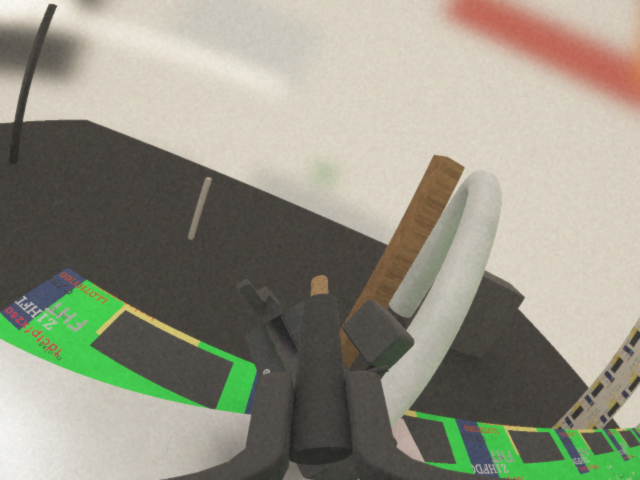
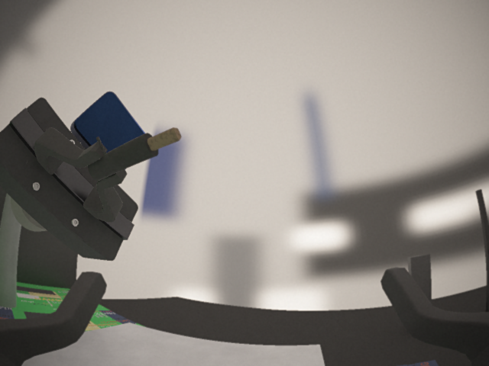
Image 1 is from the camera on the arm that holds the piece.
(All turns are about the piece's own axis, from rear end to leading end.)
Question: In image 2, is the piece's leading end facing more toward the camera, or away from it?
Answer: toward
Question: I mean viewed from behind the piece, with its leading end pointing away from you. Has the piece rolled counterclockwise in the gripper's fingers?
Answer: yes
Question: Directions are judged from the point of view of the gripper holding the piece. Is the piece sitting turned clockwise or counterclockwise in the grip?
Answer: counterclockwise
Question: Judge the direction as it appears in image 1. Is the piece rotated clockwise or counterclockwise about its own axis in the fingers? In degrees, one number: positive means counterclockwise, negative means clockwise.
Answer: 17.3
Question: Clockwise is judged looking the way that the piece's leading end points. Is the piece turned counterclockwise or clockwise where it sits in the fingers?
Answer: counterclockwise
